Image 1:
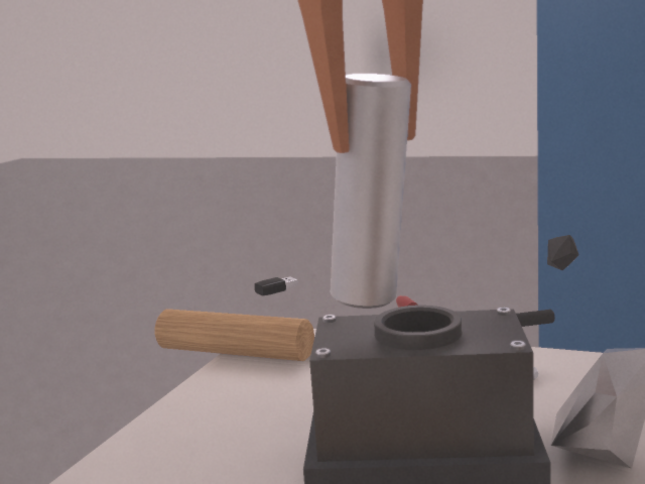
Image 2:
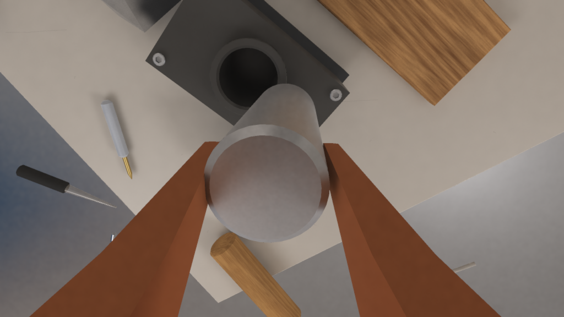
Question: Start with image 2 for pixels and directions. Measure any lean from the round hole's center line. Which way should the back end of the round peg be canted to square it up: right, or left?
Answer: It should be canted right.
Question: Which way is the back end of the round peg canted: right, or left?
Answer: It's canted left.
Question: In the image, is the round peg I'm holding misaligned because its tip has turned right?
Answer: Yes
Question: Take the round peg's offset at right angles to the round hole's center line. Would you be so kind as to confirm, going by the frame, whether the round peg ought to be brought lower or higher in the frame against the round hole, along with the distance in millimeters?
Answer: Higher, 14.8 mm
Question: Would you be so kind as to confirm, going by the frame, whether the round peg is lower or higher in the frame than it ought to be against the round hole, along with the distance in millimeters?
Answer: Lower, 14.8 mm
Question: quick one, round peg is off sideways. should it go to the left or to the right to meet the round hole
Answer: to the left
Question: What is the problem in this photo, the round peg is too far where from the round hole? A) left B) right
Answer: B
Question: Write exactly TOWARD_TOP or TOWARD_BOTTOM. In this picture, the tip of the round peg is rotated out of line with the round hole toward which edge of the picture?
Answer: TOWARD_BOTTOM
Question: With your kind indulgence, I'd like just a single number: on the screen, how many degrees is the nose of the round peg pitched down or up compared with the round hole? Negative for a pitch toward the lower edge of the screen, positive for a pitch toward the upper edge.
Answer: -6°
